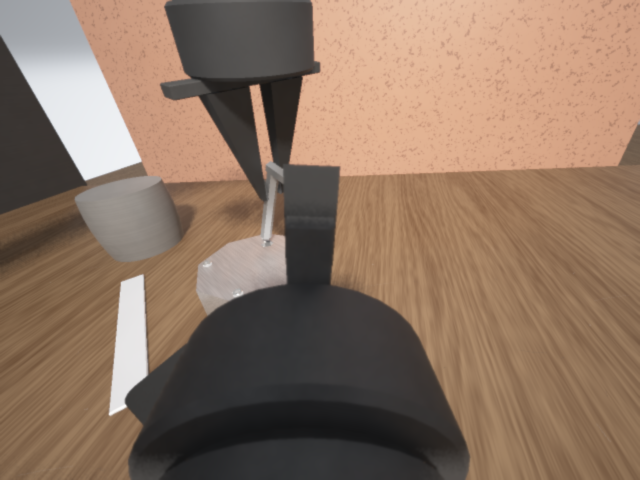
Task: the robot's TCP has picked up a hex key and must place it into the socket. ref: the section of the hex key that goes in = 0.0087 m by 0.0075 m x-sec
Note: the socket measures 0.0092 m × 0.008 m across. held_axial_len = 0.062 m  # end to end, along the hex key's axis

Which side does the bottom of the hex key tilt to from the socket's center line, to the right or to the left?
Left

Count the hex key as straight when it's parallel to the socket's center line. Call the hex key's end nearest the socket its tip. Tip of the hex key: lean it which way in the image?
Right

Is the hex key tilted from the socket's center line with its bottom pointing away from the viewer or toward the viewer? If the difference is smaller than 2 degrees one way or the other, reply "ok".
Away

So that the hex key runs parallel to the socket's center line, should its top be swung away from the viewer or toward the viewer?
Away

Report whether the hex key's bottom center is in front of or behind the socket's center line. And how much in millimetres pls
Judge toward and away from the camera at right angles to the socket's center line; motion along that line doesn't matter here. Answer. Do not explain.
0.0 mm

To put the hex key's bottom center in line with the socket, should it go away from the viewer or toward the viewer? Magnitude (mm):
0.0 mm

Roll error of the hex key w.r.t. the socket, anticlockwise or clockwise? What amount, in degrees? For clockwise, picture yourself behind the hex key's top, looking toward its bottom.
Can't tell exactly from this view: probably between 34 degrees clockwise and 9 degrees anticlockwise. I'd look again from closer, or from another side.

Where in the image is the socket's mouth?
x=267, y=243

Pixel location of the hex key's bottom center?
x=265, y=237

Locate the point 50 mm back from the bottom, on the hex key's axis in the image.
x=272, y=180

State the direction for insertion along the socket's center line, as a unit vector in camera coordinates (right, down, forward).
[0.10, 0.85, 0.52]

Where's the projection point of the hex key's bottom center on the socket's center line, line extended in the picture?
x=265, y=237

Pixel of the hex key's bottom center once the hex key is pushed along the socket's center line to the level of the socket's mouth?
x=267, y=243
